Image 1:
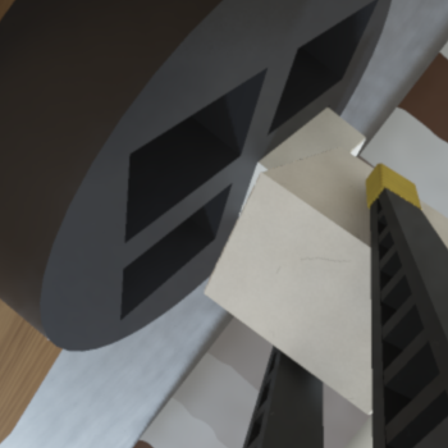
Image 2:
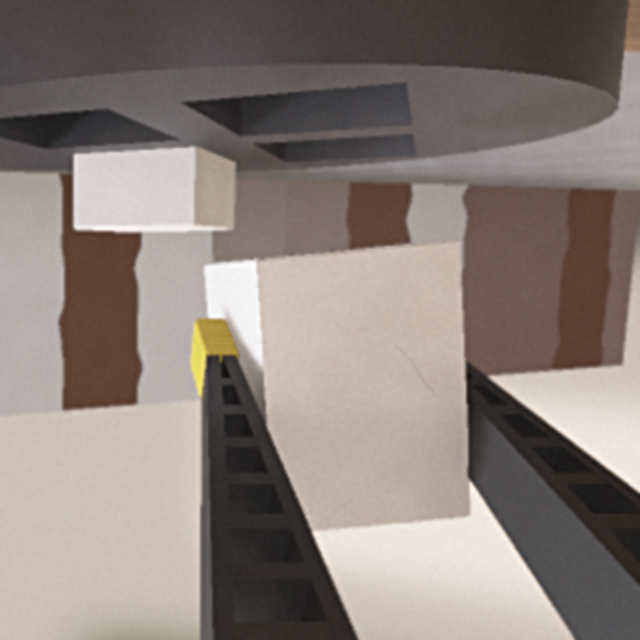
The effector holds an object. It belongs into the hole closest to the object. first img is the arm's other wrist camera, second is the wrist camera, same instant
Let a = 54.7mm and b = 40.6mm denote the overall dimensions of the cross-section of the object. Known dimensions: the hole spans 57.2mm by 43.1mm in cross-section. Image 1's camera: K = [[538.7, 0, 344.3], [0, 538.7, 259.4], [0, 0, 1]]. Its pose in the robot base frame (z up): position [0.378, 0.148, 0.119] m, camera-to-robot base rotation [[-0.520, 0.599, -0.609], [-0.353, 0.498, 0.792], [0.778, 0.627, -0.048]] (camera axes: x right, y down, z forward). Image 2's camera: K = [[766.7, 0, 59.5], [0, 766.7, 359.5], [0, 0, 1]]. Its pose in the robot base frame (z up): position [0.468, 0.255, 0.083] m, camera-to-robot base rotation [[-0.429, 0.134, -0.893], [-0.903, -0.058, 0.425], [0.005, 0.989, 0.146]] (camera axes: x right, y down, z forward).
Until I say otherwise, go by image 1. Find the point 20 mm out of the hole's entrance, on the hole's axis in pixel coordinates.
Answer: [245, 194]

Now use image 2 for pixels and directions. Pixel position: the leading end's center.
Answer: [312, 253]

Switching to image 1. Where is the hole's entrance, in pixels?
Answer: [196, 155]

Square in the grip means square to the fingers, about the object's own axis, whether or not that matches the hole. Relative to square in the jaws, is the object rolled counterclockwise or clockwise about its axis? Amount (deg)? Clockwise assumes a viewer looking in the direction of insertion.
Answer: 0 degrees

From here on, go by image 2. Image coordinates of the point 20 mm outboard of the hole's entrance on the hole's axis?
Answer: [303, 203]

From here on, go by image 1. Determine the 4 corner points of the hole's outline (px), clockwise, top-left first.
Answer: [129, 154], [268, 66], [240, 155], [124, 243]

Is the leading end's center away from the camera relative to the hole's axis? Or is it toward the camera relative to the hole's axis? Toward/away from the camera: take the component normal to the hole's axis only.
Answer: Toward

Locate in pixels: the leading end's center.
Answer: [276, 212]

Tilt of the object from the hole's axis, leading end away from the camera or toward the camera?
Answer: Away

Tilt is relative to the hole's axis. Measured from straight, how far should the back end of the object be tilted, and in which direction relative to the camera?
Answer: 5°, away from the camera

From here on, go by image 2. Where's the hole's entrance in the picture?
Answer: [307, 114]

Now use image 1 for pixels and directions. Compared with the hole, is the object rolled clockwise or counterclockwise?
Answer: Clockwise

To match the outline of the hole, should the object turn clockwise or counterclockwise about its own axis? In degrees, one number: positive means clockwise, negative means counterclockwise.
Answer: -25

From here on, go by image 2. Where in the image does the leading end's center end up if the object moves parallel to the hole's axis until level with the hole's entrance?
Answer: [318, 114]

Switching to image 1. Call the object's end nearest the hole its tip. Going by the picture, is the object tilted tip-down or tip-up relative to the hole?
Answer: tip-down

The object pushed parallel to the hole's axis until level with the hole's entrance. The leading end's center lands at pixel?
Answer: [198, 149]

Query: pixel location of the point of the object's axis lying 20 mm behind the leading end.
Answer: [329, 248]

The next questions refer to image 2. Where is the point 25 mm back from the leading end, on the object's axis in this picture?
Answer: [319, 358]

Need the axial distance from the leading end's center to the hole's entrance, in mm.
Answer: 32

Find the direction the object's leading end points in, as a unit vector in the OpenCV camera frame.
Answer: [-0.10, -0.99, -0.11]
